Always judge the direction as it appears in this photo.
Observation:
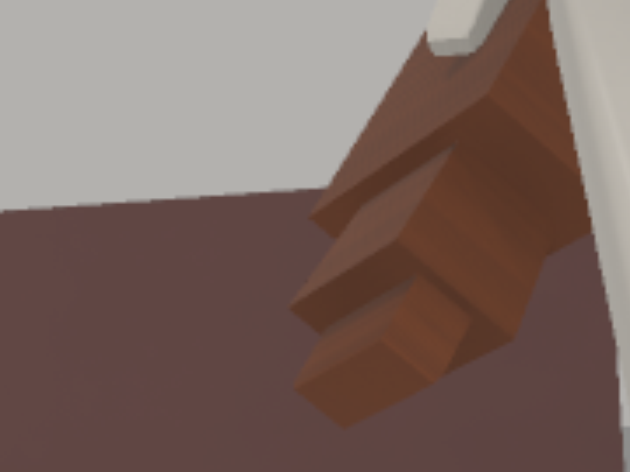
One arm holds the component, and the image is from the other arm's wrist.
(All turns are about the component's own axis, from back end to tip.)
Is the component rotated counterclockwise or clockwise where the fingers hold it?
counterclockwise
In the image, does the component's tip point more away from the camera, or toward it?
toward
